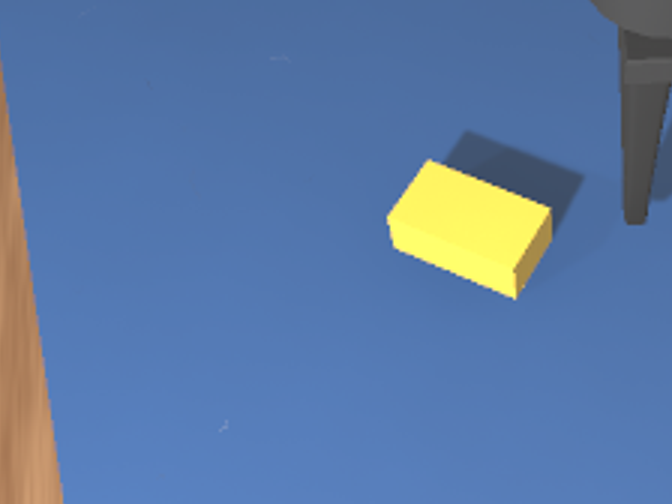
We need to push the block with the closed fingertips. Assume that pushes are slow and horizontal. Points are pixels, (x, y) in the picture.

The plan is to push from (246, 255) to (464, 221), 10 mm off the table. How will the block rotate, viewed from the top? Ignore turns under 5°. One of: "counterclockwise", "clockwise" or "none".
clockwise
